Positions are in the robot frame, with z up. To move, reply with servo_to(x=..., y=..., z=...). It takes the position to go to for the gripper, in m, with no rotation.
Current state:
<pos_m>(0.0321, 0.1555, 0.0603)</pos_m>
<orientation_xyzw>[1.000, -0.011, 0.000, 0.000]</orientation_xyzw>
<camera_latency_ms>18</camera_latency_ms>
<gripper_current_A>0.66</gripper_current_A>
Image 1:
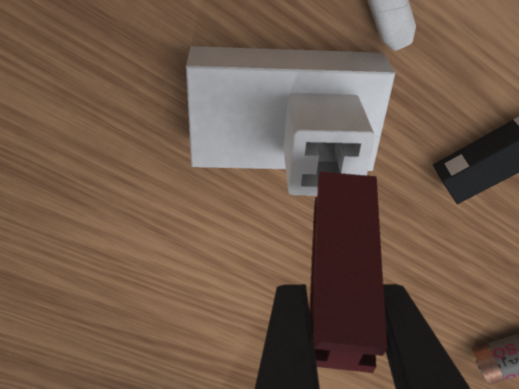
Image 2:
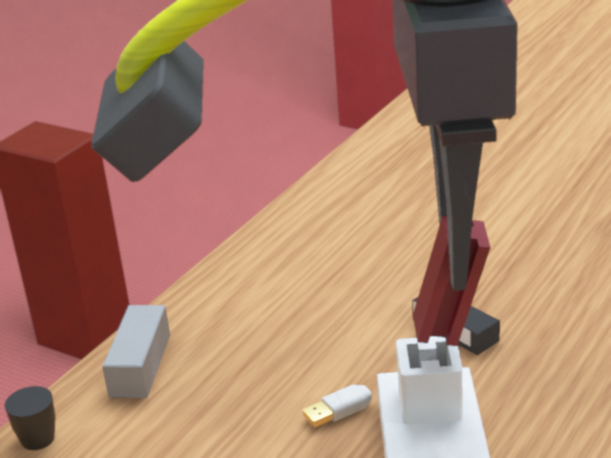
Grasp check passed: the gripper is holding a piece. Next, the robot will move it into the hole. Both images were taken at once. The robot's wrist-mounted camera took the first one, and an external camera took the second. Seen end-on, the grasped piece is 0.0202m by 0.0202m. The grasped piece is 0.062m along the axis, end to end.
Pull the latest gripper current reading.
0.66 A
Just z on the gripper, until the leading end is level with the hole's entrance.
servo_to(x=0.0321, y=0.1555, z=0.0487)
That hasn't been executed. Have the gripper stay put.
servo_to(x=0.0321, y=0.1555, z=0.0603)
